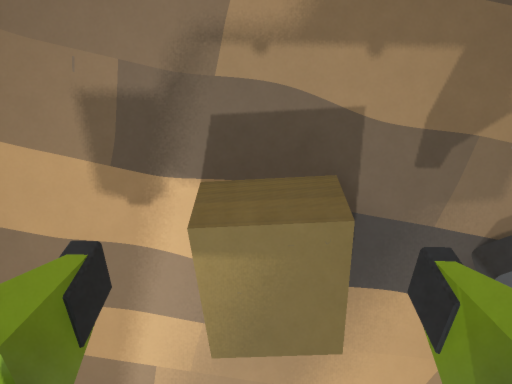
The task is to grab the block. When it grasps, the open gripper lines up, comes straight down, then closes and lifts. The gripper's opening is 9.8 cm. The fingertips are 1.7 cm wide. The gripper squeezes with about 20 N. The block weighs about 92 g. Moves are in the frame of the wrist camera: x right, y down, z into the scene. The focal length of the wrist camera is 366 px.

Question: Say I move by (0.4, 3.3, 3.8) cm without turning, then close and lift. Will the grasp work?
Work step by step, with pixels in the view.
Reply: Open fingertips: (152, 325) and (384, 329)
Their height above the table: 1.9 cm
Way in: clear.
The fingers overlap it by 1.2 cm from their tips.
Width at the pads: 5.2 cm
Once gripped, the pads press on it head-on.
Weight: about 92 g
Center of mass: (272, 269), 2.9 cm horizontally from the middle of where it's gripped
The pads can hold that.
Answer: Yes

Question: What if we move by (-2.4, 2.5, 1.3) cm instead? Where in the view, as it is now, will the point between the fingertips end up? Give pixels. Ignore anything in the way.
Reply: (194, 330)

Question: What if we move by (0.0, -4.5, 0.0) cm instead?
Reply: (260, 129)

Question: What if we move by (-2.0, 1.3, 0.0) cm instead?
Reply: (198, 308)
